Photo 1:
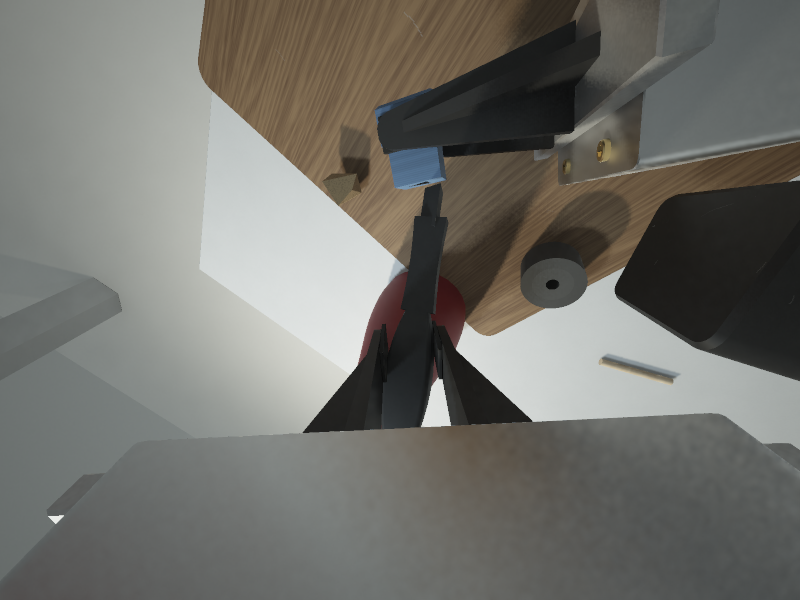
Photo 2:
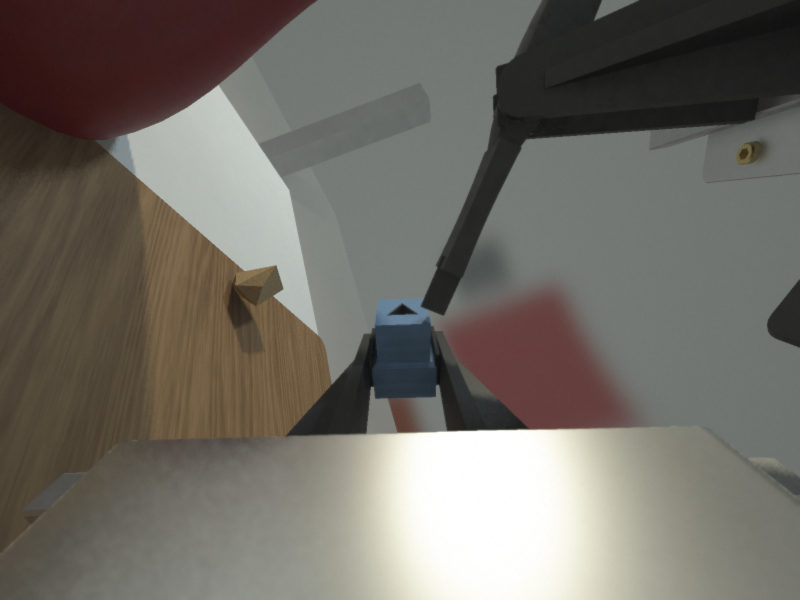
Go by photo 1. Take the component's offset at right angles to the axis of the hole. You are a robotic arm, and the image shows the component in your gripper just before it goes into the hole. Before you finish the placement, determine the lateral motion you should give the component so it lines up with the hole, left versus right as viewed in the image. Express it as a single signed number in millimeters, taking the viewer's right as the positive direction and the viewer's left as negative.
-4.6 mm
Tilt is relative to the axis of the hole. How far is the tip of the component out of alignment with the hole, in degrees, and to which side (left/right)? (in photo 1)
16 degrees, right
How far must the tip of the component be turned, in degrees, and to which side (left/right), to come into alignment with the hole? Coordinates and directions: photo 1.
16 degrees, left
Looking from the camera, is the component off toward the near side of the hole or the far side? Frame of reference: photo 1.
Near side
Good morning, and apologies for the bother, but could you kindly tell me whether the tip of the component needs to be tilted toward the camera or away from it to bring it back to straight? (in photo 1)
Toward
